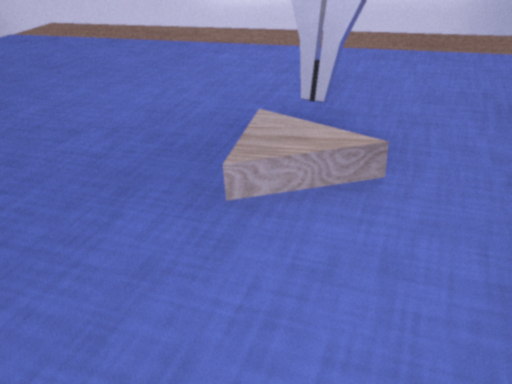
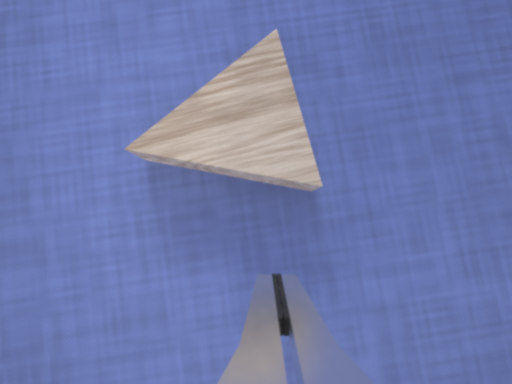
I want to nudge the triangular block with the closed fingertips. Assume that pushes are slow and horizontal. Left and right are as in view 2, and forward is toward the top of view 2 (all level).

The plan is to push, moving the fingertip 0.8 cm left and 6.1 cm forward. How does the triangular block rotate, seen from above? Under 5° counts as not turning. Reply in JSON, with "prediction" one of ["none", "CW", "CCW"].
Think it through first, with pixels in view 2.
The push goes from (276, 281) to (257, 146).
In view 2, it goes mostly up.
The center of mass is at (242, 128).
The push's line passes right of the center of mass.
Pushing up, right of the center of mass, turns it counterclockwise.
Answer: {"prediction": "CCW"}
